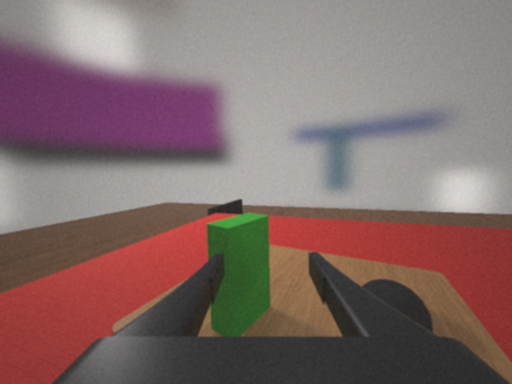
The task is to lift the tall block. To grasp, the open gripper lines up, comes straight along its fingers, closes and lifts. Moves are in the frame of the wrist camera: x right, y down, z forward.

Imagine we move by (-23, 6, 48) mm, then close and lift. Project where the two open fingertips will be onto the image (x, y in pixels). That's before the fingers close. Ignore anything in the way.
(207, 251) and (269, 250)

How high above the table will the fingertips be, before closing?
69 mm

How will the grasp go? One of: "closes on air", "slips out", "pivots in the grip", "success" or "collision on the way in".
success

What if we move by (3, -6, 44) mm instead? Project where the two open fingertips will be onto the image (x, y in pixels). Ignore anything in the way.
(235, 239) and (298, 238)

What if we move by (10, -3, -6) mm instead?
(237, 261) and (325, 260)
